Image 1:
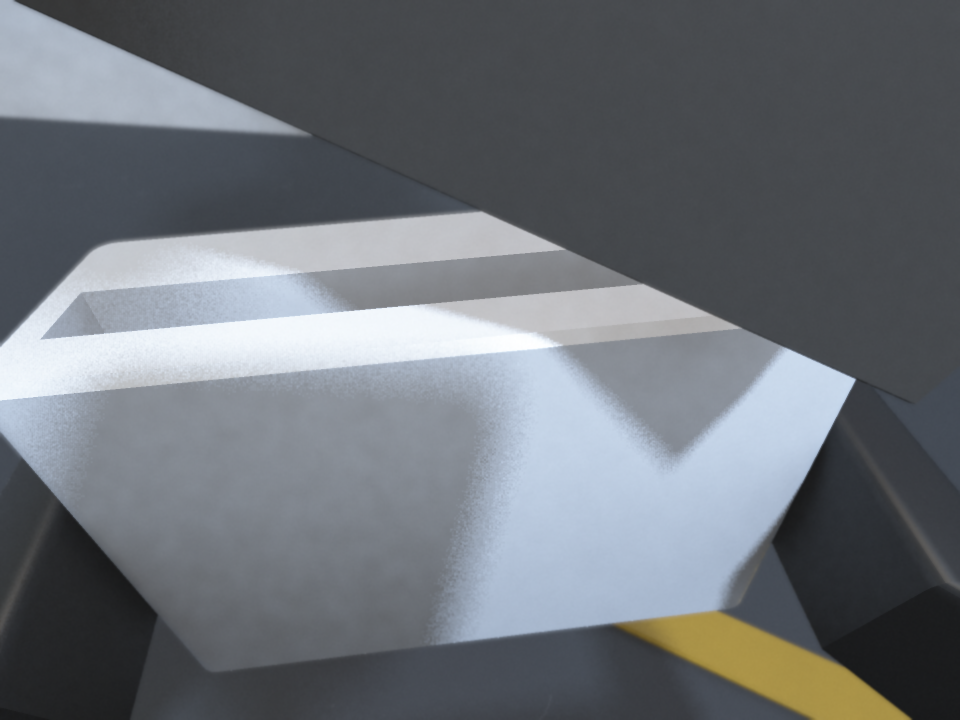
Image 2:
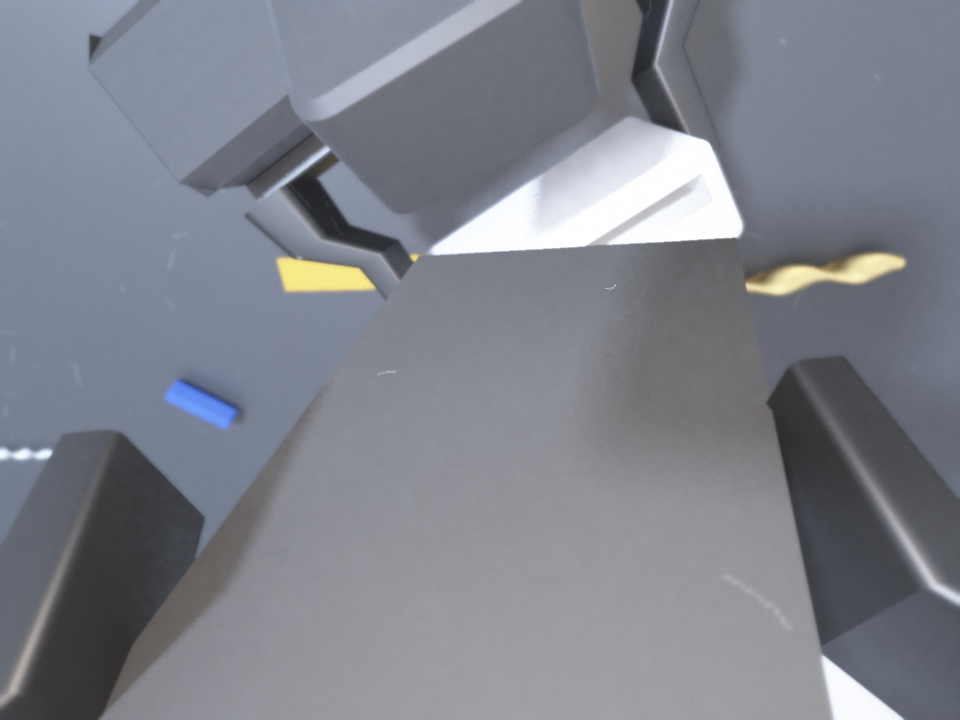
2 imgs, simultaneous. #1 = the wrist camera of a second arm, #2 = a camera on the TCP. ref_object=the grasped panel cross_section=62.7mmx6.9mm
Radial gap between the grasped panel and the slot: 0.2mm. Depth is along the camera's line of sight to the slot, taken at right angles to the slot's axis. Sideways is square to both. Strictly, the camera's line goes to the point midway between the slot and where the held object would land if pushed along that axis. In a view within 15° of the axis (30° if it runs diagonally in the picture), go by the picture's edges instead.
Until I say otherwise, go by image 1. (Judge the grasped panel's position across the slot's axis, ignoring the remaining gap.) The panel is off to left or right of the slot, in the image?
Right
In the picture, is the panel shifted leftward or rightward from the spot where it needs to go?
It's shifted rightward.
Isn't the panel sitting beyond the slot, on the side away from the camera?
No
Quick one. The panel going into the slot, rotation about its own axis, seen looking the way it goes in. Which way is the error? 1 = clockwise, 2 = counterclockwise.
1
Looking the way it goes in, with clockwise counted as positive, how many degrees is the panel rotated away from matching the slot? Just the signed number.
+23.0
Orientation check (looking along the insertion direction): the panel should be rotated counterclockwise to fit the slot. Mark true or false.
True
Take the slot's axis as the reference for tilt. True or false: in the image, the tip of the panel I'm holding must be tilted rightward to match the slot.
True
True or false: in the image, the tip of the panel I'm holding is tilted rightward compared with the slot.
False
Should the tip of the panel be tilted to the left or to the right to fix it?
The tip should be tilted to the right.
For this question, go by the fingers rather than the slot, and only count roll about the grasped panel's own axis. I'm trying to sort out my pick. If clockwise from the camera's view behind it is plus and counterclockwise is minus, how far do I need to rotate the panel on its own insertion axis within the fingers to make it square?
8.1°
